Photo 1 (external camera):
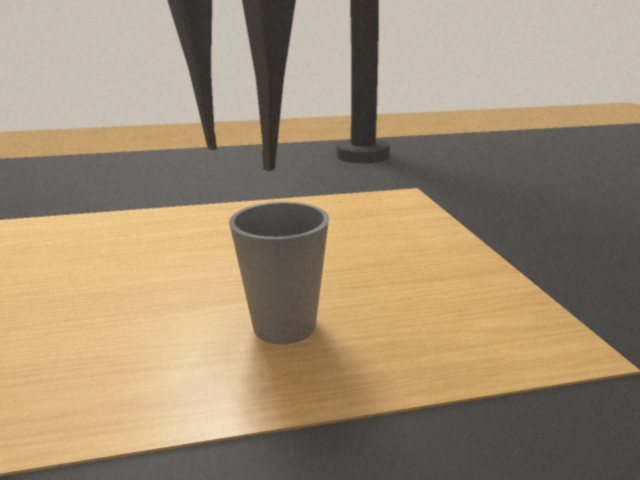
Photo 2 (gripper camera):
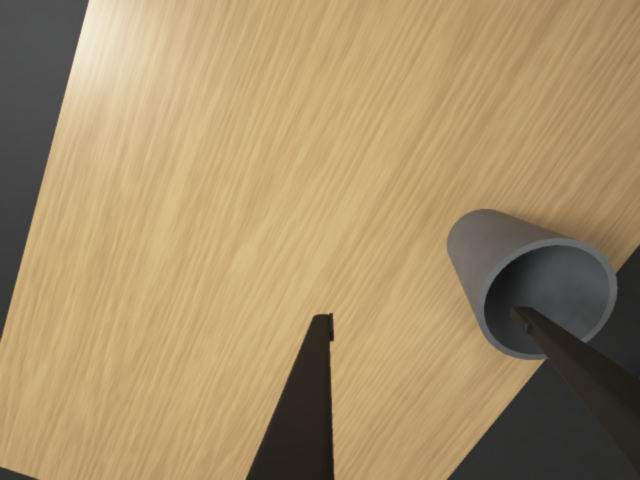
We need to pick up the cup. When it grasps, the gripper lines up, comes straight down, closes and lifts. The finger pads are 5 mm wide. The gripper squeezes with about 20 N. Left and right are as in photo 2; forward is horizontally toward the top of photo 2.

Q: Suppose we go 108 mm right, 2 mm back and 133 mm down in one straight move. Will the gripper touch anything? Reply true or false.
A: true
